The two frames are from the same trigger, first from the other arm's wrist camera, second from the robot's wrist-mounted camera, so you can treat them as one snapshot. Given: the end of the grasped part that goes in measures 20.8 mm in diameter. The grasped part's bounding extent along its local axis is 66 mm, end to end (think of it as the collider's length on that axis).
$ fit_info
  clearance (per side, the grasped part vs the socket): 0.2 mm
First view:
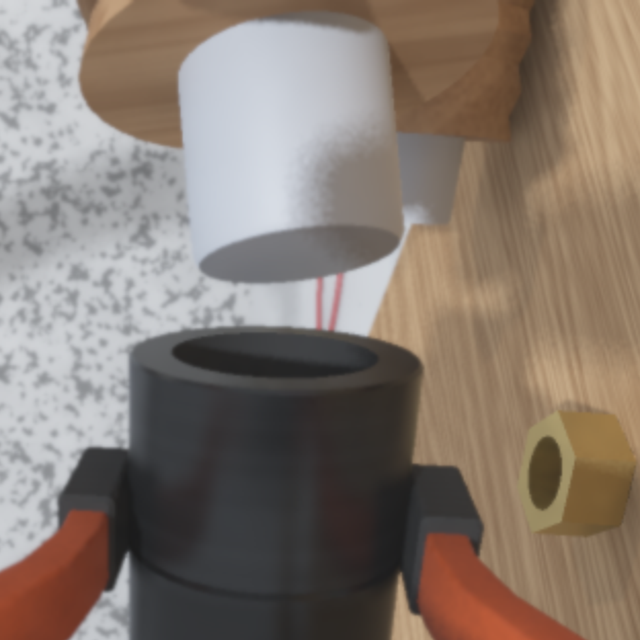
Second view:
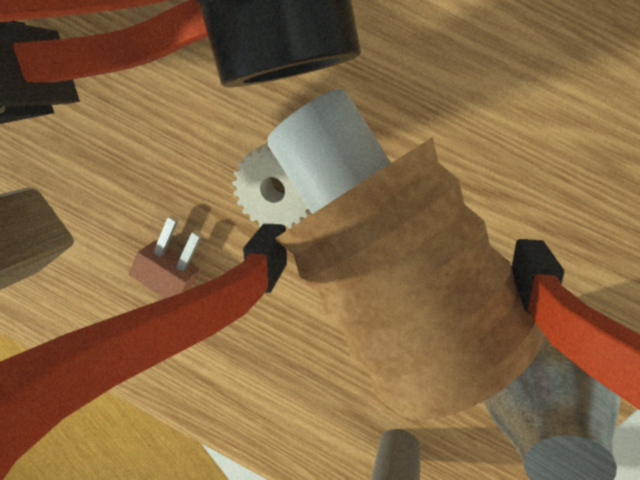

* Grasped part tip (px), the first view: x=297, y=257
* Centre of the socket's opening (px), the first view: x=273, y=353
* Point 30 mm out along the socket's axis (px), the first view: x=292, y=28
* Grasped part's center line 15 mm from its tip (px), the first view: x=284, y=108
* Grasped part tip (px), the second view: x=305, y=116
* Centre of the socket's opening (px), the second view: x=291, y=71
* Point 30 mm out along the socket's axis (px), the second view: x=322, y=207
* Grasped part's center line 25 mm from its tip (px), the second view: x=365, y=212
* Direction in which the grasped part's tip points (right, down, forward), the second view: [-0.54, -0.84, -0.05]
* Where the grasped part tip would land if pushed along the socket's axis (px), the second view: x=295, y=71
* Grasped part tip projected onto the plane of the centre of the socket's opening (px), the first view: x=291, y=352

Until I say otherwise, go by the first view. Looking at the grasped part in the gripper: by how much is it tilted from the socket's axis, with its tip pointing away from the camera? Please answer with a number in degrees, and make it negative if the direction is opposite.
-22

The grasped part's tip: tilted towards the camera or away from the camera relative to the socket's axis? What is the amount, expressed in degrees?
22 deg towards

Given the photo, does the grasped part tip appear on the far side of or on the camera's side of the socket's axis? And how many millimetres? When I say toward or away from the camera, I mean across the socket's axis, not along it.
0.5 mm to the far side

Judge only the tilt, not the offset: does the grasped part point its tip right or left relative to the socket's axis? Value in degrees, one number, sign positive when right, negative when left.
8

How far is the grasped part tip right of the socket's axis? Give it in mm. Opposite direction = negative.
1.8
